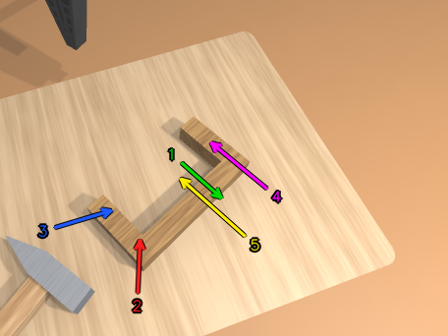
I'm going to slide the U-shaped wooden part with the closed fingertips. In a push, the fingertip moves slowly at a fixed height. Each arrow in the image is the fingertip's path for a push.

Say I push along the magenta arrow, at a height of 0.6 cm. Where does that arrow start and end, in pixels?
From [266, 188] to [211, 143]

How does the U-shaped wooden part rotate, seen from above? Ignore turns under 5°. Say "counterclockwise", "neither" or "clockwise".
counterclockwise
